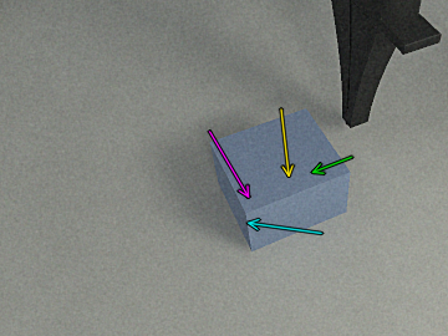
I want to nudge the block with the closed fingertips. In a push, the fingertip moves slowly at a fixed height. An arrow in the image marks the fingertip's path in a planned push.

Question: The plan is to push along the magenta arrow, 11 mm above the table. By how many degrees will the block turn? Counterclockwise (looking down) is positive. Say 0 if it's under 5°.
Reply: 29
